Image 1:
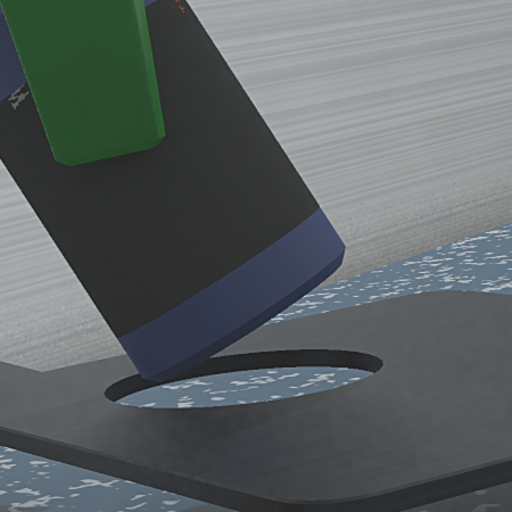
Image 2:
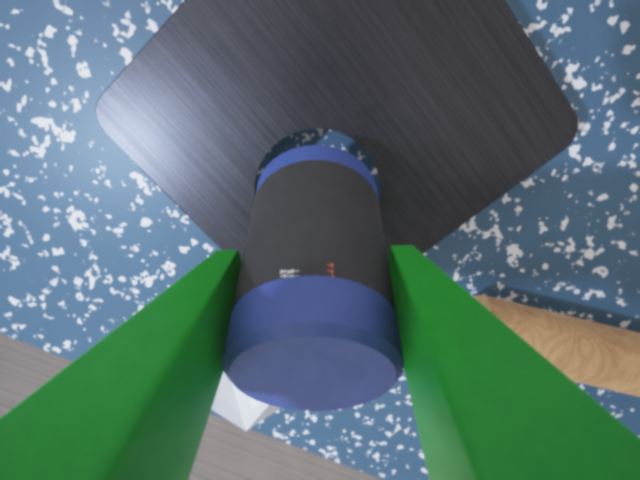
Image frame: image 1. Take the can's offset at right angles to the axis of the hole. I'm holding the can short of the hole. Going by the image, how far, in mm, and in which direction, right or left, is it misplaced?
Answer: 2.3 mm, right
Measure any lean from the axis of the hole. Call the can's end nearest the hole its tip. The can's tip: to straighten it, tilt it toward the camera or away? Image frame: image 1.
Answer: Away, by 3°.
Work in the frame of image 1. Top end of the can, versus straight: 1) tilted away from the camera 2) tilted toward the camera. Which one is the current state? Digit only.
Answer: 1
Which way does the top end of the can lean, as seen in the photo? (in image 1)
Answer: Left
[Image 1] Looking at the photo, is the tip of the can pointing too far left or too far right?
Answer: It's pointing too far right.
